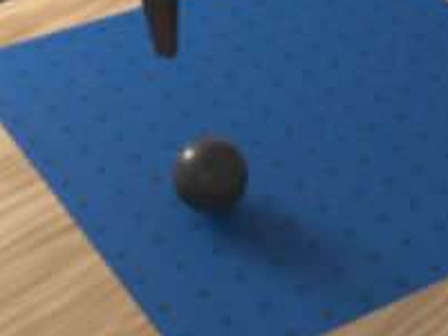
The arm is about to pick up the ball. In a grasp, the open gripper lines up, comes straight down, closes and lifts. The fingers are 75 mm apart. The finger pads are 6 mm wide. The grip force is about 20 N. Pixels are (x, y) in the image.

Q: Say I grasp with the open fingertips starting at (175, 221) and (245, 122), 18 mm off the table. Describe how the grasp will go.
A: It's held firmly, and lifts cleanly.
